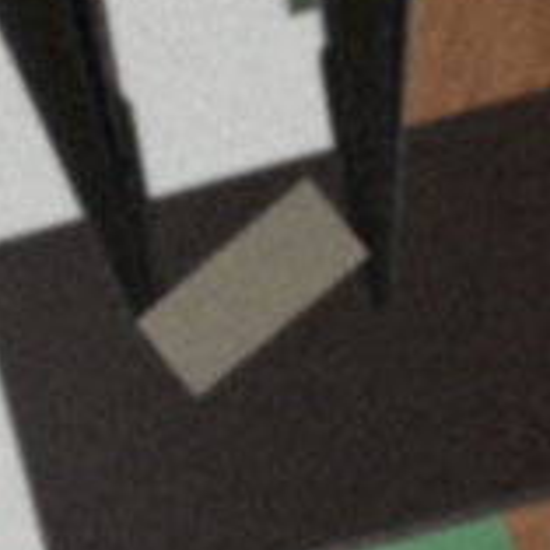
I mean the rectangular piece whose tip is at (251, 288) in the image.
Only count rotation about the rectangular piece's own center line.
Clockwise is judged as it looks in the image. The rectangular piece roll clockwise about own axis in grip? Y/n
No

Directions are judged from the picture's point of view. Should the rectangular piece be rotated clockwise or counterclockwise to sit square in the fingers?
Clockwise
